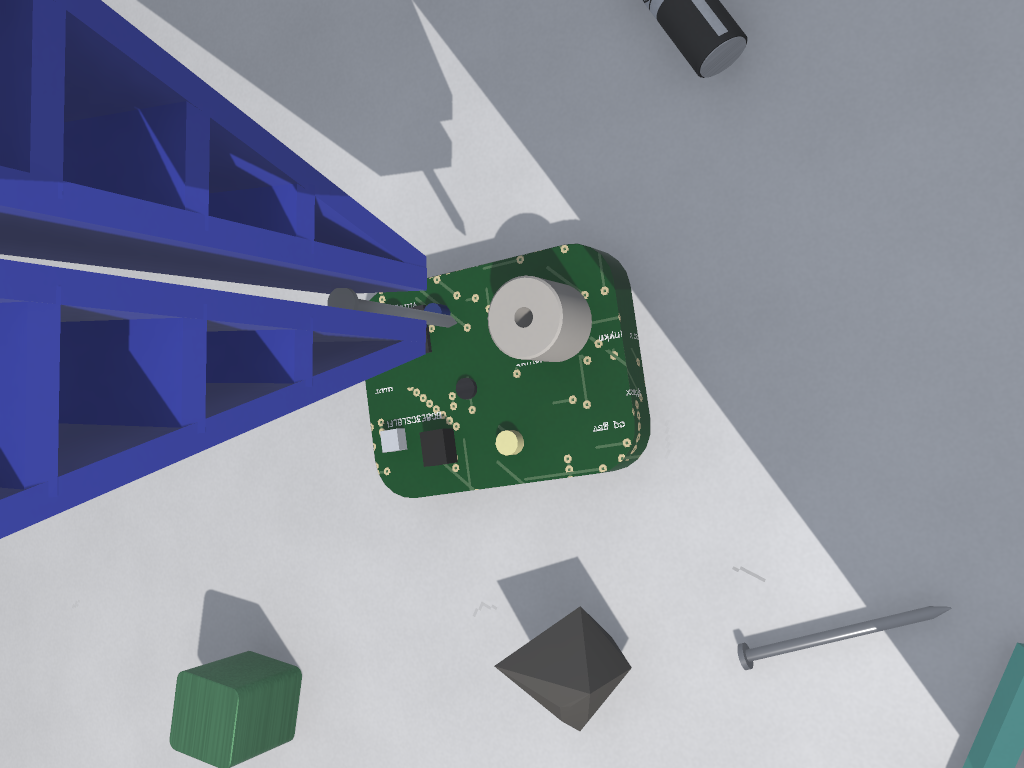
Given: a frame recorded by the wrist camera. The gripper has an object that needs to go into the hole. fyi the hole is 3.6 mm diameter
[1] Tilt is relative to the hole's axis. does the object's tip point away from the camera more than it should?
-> yes
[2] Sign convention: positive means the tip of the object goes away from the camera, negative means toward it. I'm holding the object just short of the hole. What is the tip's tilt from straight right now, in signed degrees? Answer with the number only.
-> 3
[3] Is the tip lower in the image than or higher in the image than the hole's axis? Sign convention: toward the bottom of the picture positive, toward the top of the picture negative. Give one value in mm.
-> 2.7
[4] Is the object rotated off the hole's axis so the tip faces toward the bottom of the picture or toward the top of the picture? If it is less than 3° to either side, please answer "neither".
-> neither
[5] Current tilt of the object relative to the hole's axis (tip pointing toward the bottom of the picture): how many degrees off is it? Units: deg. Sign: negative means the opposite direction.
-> 1
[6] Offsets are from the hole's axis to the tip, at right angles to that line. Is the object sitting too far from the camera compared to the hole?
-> Yes
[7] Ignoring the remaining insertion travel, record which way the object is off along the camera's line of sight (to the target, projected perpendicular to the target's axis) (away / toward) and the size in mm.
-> Away, 9.2 mm
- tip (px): (456, 322)
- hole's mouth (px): (523, 317)
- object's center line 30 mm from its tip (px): (363, 306)
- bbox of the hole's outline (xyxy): [514, 306, 532, 327]
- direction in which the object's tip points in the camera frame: [0.40, 0.03, 0.92]
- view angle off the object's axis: 27°
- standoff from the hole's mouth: 6.8 mm
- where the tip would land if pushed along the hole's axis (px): (475, 325)
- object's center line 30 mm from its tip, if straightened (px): (354, 308)
